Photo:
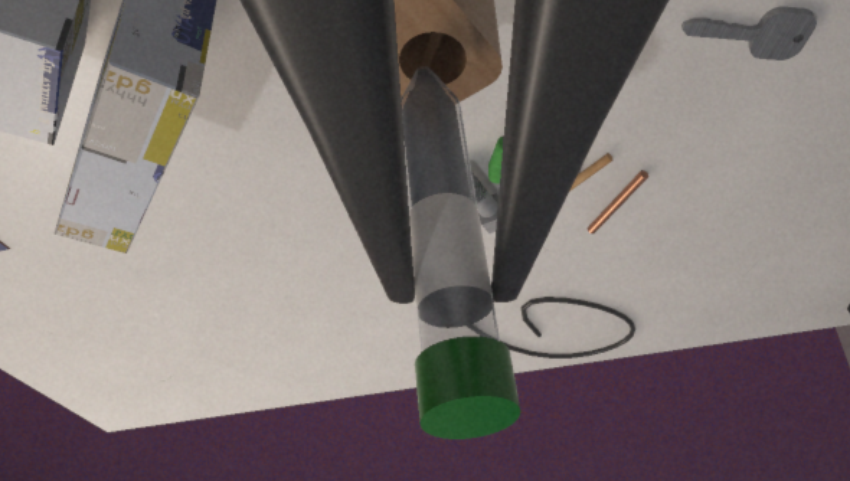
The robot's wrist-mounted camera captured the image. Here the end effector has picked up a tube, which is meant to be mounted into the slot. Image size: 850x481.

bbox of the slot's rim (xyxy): [399, 31, 466, 86]
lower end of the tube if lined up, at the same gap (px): (433, 61)

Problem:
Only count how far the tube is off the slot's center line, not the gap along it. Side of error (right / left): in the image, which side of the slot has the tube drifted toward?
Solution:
Left
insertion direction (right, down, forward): [-0.06, -0.85, 0.52]
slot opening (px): (432, 60)
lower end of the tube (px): (423, 72)

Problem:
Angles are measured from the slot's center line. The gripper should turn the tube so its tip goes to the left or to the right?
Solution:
So the tip goes to the right.

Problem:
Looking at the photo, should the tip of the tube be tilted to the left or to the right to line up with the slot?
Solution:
To the right.
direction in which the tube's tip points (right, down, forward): [-0.12, -0.84, 0.52]

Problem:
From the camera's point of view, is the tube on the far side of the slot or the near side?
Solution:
The far side
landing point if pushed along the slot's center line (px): (423, 71)
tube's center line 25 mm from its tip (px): (431, 133)
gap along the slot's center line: 0 mm

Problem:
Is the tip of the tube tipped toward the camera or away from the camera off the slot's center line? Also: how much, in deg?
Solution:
1° away
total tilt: 4°
